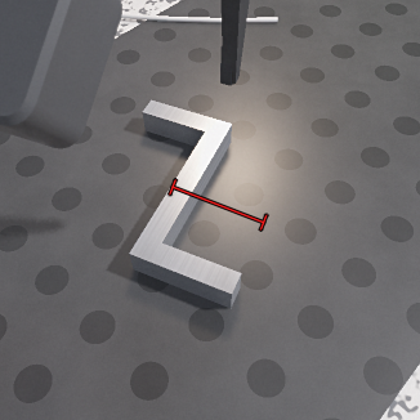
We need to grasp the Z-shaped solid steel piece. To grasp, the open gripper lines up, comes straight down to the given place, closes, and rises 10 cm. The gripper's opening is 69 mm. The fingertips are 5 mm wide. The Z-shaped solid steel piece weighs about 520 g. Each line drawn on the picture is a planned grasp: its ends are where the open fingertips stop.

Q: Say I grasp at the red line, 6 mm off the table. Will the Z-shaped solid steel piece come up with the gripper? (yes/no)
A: yes
